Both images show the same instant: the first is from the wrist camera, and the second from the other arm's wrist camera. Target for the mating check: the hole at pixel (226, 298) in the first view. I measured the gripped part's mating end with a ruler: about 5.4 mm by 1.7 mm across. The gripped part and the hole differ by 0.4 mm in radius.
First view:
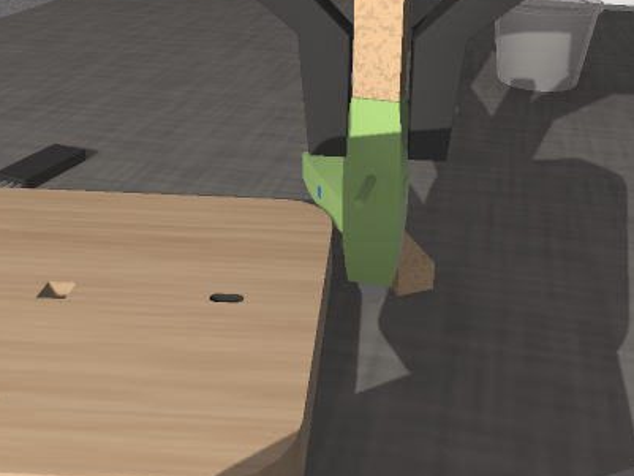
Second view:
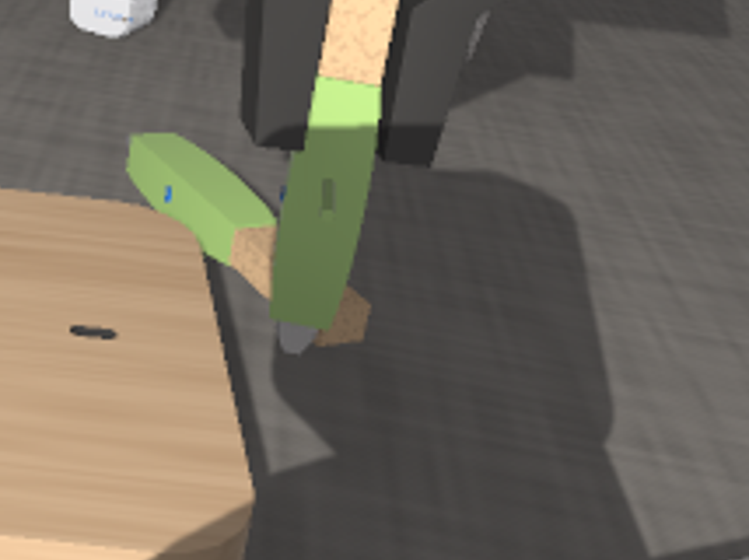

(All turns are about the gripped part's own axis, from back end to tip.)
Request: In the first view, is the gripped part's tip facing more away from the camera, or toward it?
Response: away

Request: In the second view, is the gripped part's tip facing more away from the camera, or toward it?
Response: away

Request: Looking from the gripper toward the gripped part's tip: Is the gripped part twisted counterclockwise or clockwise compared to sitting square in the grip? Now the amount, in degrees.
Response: 11° clockwise

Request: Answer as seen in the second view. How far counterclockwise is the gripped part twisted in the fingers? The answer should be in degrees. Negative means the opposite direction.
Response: -11
